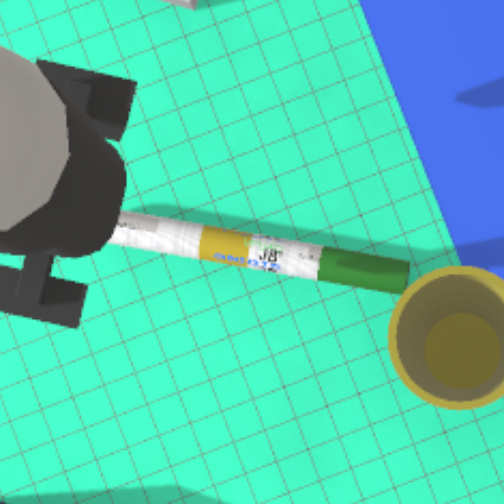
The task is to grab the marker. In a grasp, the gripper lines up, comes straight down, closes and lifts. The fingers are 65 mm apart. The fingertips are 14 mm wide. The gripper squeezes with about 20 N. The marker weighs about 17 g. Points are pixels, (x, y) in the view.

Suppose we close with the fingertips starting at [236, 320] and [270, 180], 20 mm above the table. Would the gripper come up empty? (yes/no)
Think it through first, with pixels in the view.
Way in: clear.
Between the pads: nothing. They close 4 mm short of it.
Answer: yes
